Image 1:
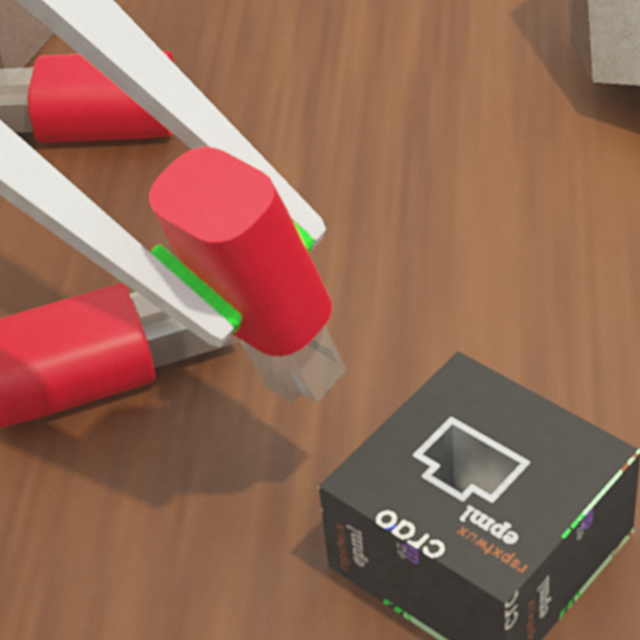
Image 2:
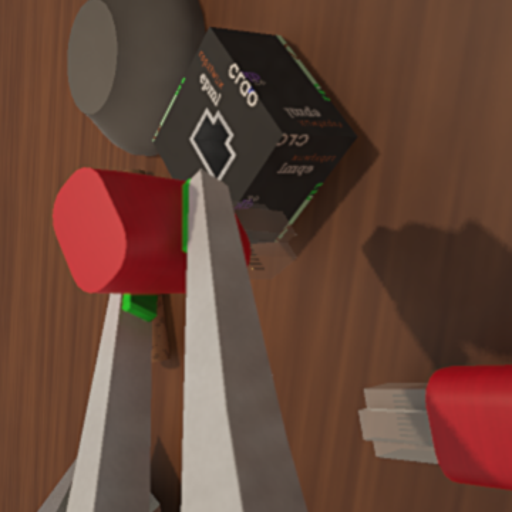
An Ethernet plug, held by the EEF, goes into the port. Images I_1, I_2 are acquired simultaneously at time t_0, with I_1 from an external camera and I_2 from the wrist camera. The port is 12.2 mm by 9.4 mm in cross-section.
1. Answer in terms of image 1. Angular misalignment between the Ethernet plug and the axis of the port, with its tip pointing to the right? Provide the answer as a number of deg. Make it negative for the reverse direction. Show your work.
Tip at (304, 369)
30 mm back along its center line: (238, 245)
If it were straight, that would be at (285, 216)
The difference has a component of 47.3 px to the left
At about 7.58 px/mm, that's 47.3 / 7.58 = 6.2 mm
Its tail end leans asin(6.2 / 30) = 12° that way, so its tip points to the right
Final answer: +12
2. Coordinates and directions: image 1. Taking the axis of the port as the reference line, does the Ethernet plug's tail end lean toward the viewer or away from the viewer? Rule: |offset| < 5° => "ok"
Toward
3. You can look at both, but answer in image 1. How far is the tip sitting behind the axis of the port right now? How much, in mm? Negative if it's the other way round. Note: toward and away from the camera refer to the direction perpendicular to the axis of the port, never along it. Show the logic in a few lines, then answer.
Image 1: tip at (304, 369), port at (471, 458)
Image 2: tip at (269, 241), port at (211, 146)
Let g be the gap along the axis, d the offset away from image 1's camera, and s the offset to the right in image 1
s ≈ -22.8 mm
In image 1 it looks 13.2 mm out along the axis: 0.63 g + 0.77 d + 0.06 s = 13.2
In image 2 it looks 16.6 mm across the axis (down is positive): 1.0 d - 0.02 s = 16.6
Solving: g = 3.4 mm, d = 16.1 mm
Final answer: +16.1
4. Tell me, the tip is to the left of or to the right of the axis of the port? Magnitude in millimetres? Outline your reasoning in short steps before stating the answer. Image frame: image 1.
Tip at (304, 369), port at (471, 458)
Gap along the axis ≈ 3.3 mm
Pushed straight in, it lands at (306, 385)
Its miss has a component of 158.9 px to the left
Scale that way ≈ 6.97 px/mm
Offset = 158.9 / 6.97 = 22.8 mm
Final answer: Left, 22.8 mm
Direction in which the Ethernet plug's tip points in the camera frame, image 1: [0.26, 0.58, 0.77]
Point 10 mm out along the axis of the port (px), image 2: (170, 146)
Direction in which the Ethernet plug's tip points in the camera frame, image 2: [0.71, 0.07, 0.70]
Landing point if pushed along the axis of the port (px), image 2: (283, 240)
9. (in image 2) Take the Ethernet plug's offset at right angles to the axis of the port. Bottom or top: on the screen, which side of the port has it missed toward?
bottom
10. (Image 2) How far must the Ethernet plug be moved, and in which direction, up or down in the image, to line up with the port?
18.4 mm up
